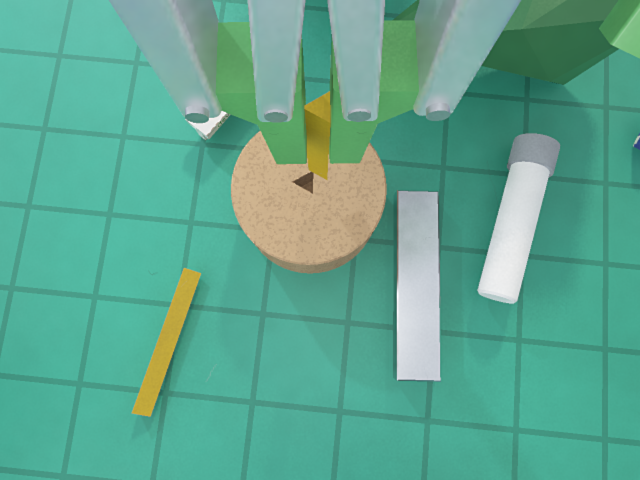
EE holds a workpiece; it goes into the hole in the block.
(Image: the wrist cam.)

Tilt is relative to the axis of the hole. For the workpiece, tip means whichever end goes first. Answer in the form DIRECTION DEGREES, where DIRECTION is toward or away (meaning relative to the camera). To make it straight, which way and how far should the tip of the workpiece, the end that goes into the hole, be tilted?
toward 4.0

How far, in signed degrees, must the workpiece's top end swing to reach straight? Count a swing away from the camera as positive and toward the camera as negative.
+4.0°

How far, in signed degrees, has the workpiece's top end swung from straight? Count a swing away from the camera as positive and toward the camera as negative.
-4.0°

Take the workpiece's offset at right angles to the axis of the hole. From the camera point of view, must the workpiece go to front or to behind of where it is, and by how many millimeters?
To front, 0.9 mm

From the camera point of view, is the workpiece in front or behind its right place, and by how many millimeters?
Behind, 0.9 mm

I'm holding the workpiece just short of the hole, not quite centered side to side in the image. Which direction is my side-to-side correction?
Leftward.

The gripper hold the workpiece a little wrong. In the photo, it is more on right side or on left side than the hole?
Right side

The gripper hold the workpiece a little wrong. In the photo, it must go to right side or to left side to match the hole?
Left side
